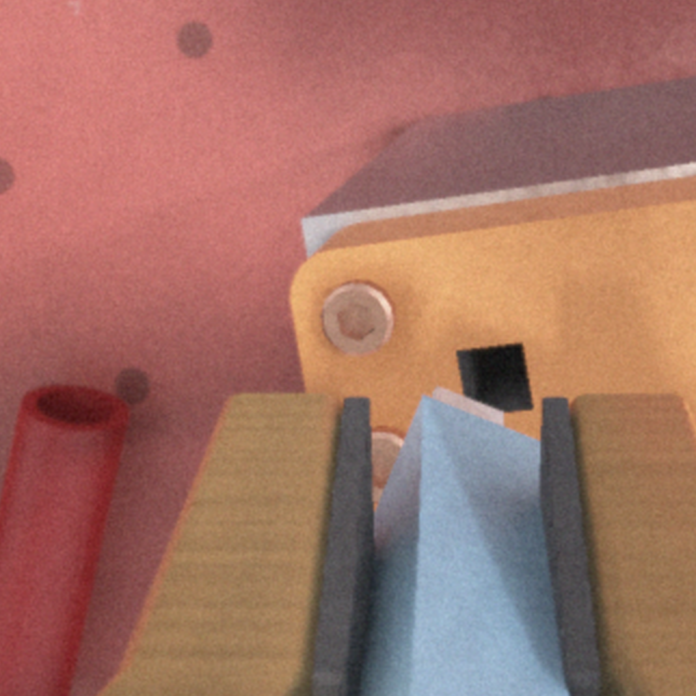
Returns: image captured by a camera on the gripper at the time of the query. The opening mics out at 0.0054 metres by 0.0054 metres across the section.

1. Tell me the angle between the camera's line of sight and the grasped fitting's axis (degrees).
21 degrees
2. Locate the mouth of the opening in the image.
(494, 380)
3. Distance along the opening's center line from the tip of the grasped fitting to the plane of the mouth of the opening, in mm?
14 mm
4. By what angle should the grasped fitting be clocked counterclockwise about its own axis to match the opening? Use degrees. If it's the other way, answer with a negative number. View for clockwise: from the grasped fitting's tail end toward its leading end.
+32
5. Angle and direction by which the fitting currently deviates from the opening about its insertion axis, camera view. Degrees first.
32° clockwise
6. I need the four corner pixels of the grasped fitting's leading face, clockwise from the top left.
(436, 384), (502, 410), (475, 476), (409, 449)
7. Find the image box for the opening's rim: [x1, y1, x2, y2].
[455, 342, 534, 417]
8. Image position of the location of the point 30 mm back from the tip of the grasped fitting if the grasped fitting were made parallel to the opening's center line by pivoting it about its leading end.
(366, 662)
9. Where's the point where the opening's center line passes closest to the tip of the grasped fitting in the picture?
(471, 446)
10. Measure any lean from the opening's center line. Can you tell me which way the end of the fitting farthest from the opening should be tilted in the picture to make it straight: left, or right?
Left
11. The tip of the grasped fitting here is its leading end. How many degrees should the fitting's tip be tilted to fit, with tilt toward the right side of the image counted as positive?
8°
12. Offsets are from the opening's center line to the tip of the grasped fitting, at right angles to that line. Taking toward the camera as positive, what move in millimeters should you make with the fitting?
-1 mm
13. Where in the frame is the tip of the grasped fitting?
(456, 430)
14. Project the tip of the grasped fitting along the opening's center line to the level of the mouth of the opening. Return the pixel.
(481, 365)
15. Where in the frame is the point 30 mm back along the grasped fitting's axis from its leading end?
(456, 674)
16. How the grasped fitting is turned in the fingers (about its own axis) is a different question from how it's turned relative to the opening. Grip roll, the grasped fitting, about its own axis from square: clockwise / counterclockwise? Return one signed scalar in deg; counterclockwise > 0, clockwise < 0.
-22
